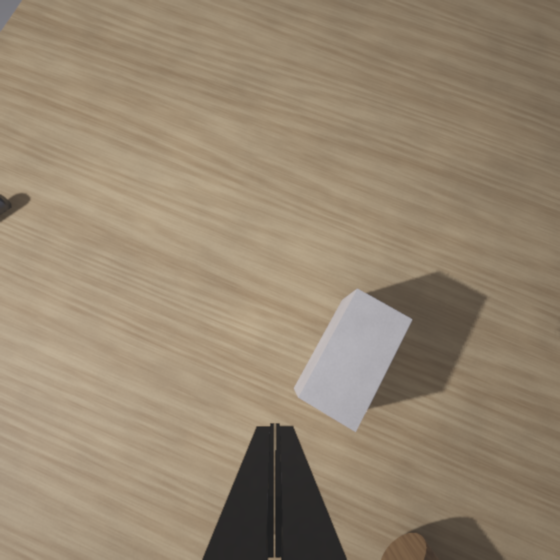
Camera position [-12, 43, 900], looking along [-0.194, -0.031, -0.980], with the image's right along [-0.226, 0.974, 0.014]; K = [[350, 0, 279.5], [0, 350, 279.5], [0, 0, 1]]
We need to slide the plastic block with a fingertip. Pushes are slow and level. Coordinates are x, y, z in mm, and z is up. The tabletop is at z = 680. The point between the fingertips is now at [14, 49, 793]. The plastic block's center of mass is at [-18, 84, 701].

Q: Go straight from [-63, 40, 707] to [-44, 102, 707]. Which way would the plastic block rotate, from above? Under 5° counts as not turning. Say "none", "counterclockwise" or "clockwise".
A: clockwise
